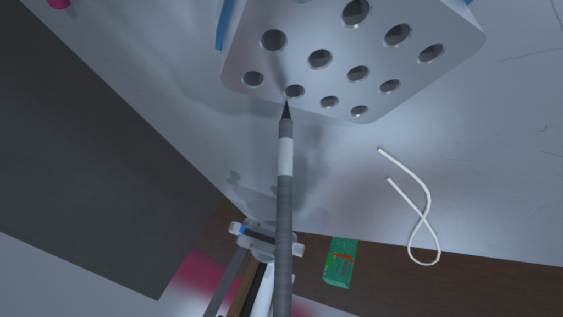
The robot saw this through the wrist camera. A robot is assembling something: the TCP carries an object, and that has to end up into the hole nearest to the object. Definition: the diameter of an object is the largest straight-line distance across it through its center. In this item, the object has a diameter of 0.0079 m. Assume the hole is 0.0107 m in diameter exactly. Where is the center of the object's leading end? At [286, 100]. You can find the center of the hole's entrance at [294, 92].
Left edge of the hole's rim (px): [284, 93]
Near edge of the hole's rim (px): [293, 85]
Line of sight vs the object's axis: 53°
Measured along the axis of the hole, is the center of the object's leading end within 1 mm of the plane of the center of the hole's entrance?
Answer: Yes
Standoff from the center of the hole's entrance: 0.2 mm
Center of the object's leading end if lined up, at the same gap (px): [294, 92]
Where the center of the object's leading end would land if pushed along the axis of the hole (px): [286, 100]
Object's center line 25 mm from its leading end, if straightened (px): [290, 137]
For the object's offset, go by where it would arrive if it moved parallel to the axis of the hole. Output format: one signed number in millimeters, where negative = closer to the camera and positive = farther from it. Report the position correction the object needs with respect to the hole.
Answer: -6.1
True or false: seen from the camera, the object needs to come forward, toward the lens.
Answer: True
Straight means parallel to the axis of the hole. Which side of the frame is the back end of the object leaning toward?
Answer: Left
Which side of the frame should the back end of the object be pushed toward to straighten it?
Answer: Right
